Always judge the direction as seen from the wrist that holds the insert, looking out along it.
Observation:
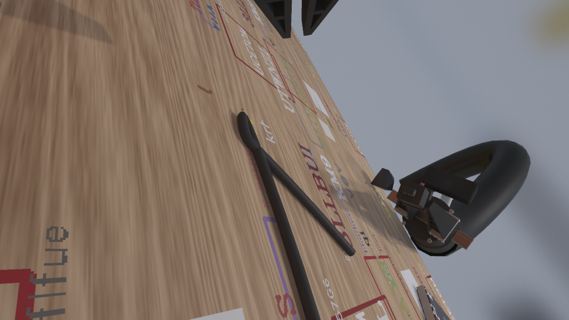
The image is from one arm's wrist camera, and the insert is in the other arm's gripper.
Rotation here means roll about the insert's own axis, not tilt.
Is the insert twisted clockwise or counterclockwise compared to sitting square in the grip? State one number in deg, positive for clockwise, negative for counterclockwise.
+13
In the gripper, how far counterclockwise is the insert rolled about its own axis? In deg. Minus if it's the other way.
-13
